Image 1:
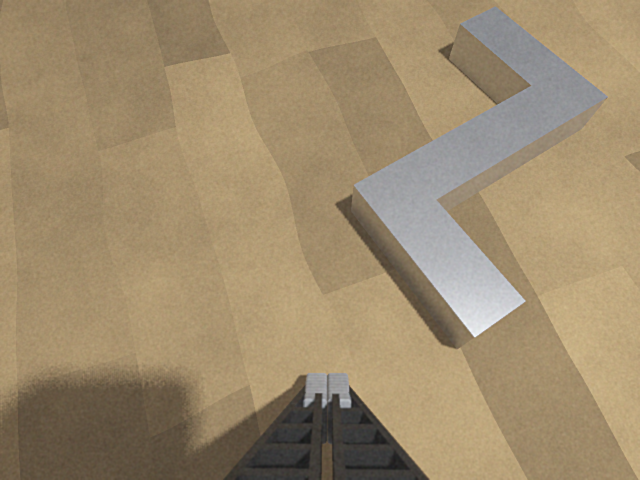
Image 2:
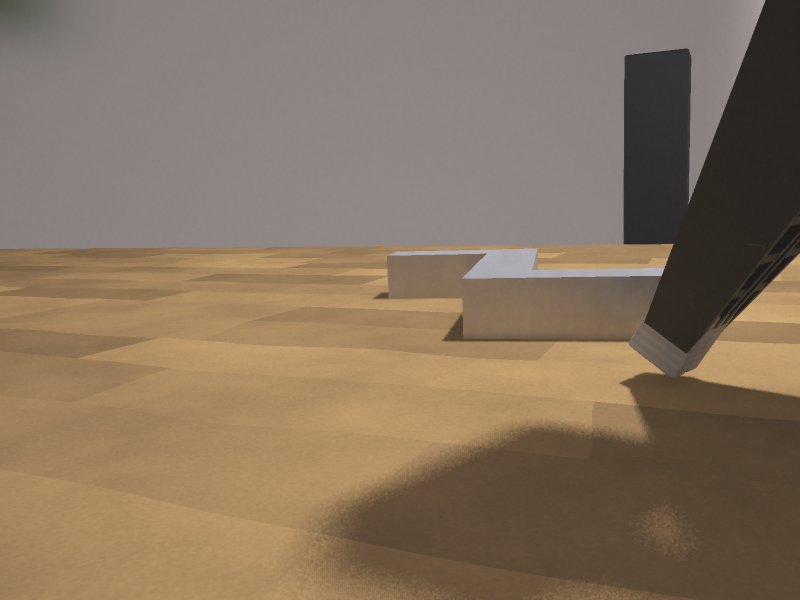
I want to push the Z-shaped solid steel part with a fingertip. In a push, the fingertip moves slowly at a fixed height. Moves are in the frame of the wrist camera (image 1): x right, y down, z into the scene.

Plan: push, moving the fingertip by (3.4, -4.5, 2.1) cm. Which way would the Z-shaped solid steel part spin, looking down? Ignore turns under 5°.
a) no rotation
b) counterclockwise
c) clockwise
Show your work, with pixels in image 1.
The push goes from (327, 392) to (417, 252).
In image 1, it goes mostly up.
The center of mass is at (478, 154). Projected to the push's height, it's at (475, 160).
The push's line passes through the center of mass.
Pushing up, through the center of mass, slides it with almost no turn.
Answer: a

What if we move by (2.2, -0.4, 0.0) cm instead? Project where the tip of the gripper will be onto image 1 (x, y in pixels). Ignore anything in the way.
(393, 378)
